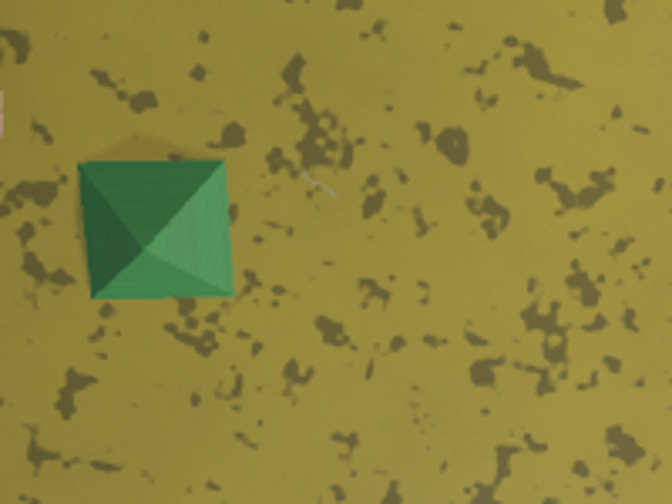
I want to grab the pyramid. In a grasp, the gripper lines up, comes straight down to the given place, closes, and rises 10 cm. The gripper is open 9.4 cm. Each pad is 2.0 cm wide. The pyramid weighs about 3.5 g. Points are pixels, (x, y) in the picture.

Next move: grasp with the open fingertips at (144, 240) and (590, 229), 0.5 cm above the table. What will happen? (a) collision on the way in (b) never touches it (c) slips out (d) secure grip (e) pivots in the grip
a
